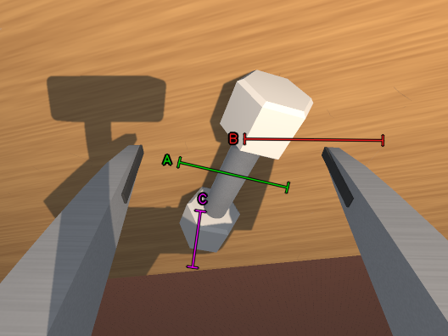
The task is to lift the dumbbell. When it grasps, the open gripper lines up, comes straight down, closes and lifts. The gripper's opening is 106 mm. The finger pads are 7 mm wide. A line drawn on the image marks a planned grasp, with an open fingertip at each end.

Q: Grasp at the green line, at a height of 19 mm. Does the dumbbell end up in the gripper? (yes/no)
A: yes
